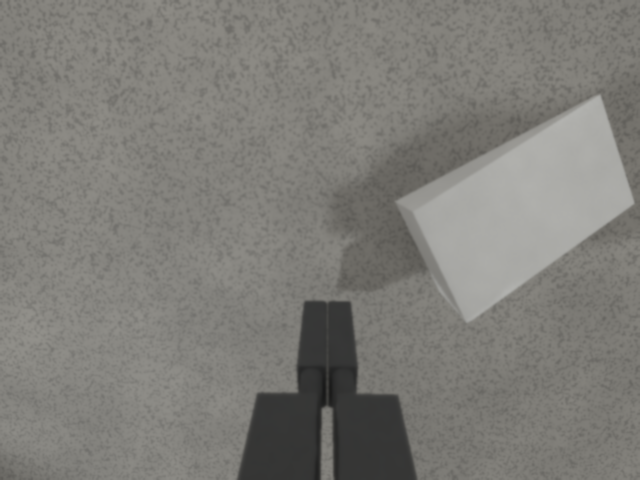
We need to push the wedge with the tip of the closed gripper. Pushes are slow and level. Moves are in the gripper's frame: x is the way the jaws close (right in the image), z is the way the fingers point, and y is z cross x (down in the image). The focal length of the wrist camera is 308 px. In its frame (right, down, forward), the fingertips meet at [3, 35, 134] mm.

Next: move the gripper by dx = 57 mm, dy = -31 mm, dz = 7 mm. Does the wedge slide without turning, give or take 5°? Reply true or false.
true

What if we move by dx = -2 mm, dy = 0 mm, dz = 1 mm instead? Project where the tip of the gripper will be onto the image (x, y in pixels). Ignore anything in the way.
[322, 319]
